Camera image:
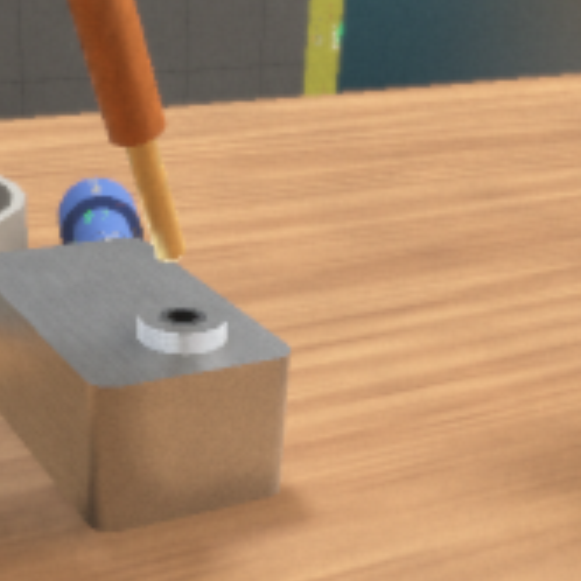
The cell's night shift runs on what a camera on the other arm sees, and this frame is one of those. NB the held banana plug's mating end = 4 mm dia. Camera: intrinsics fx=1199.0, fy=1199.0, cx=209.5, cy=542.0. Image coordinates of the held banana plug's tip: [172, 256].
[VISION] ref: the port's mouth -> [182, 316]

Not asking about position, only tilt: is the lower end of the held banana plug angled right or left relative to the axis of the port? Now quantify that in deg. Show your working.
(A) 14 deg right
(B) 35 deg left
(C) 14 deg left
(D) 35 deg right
Lower end at [172, 256]
30 mm back along its center line: [110, 34]
If it were straight, that would be at [176, 8]
The difference has a component of 64.7 px left
At about 8.68 px/mm, that's 64.7 / 8.68 = 7.5 mm
Its tail end leans asin(7.5 / 30) = 14° that way, so its lower end points right
Answer: A
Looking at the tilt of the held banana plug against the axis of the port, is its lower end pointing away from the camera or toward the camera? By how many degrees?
away, 15 deg
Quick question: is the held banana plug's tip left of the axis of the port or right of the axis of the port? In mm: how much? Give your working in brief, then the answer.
Lower end at [172, 256], port at [182, 316]
Gap along the axis ≈ 9.4 mm
Pushed straight in, it lands at [170, 323]
Its miss has a component of 11.6 px left
Scale that way ≈ 7.34 px/mm
Offset = 11.6 / 7.34 = 1.6 mm
Answer: left, 1.6 mm
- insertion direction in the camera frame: [-0.04, 0.84, 0.54]
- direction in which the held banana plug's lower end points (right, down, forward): [0.21, 0.66, 0.72]
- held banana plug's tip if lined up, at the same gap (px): [184, 249]
